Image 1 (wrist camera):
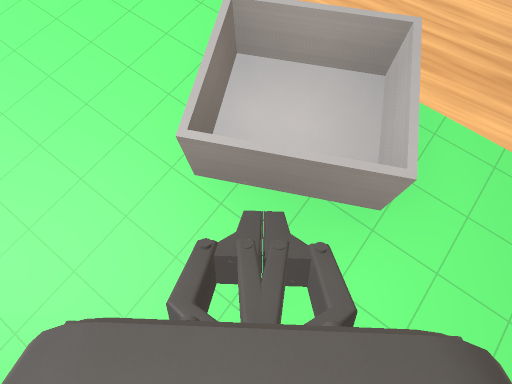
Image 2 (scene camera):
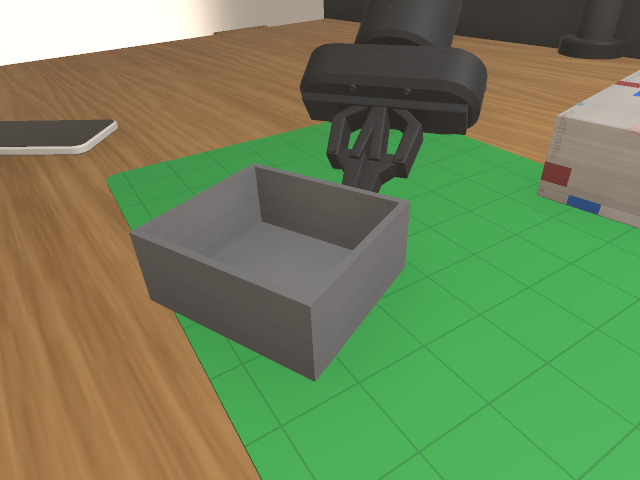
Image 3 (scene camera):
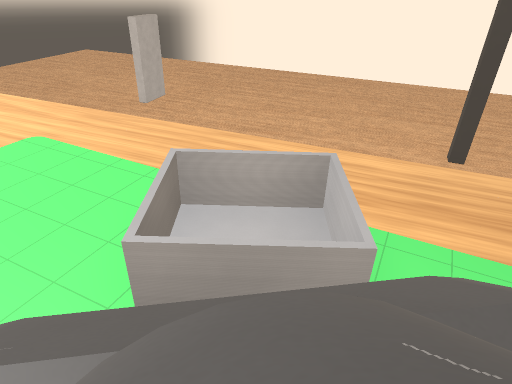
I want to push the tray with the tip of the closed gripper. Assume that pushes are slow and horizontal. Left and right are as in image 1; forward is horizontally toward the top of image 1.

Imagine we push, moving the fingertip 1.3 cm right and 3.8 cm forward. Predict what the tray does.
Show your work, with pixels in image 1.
The push goes from (263, 224) to (288, 148).
In image 1, it goes mostly up.
The center of mass is at (301, 106). Projected to the push's height, it's at (302, 100).
The push's line passes through the center of mass.
Pushing up, through the center of mass, slides it with almost no turn.
Answer: It slides along with almost no turn.

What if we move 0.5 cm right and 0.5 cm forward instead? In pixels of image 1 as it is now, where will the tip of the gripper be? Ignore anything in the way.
(274, 214)

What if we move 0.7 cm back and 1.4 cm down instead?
(263, 245)

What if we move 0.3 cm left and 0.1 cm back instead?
(256, 225)
